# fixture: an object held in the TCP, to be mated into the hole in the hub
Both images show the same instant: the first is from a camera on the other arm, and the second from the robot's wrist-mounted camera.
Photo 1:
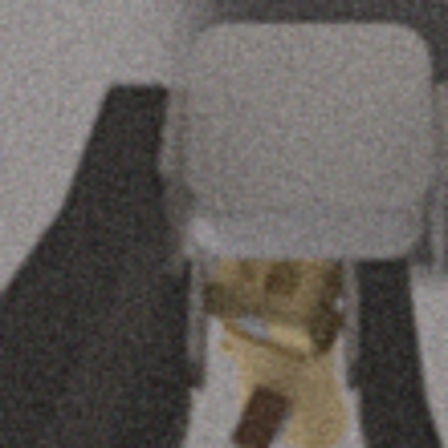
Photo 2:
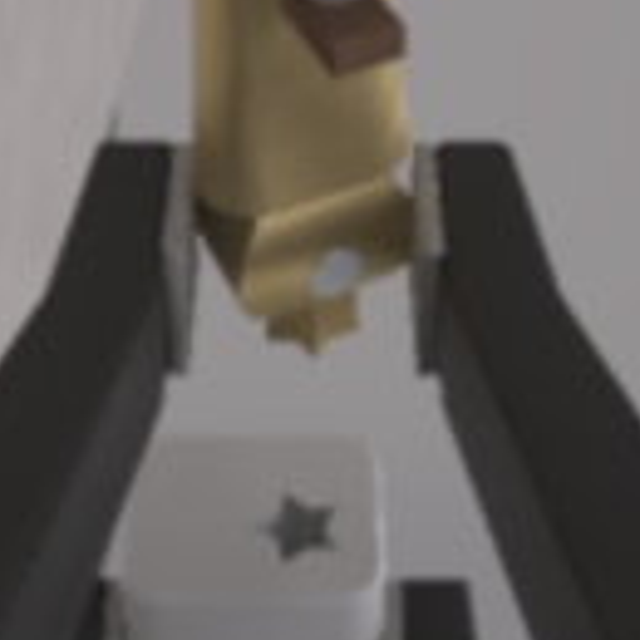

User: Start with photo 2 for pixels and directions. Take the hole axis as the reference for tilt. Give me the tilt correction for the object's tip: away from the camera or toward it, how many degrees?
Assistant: Toward the camera, 5°

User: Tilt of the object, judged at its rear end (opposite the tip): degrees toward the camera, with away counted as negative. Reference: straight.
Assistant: 5°

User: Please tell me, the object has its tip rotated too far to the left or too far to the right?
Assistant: Too far to the right.

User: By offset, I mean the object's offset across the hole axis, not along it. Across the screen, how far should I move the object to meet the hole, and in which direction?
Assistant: 1.1 mm to the left

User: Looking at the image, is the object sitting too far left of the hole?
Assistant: No

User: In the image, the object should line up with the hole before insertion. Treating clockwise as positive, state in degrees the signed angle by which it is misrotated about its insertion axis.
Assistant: -24°

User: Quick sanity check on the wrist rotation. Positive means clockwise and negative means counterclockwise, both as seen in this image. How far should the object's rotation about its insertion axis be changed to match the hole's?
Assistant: 24°

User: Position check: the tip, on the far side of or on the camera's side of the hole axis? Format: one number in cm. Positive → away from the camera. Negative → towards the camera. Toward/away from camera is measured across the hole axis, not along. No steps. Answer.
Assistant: 0.21
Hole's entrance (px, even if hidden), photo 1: (270, 187)
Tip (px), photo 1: (267, 247)
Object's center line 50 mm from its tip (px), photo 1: (288, 380)
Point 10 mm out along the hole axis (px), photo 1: (272, 218)
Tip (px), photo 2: (310, 325)
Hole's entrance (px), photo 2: (299, 527)
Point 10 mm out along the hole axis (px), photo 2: (299, 458)
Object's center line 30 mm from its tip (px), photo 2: (296, 83)
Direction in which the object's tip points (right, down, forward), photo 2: [0.05, 0.81, 0.59]
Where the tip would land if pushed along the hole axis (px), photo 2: (309, 511)
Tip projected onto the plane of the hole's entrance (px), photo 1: (261, 171)

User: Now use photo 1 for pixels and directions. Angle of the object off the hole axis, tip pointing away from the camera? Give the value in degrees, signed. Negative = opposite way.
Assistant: 5

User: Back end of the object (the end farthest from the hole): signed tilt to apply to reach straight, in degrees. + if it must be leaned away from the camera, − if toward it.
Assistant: 5°

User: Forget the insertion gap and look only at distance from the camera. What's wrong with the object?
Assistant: Too far from the camera.

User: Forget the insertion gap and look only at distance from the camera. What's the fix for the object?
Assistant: Move it toward the camera.
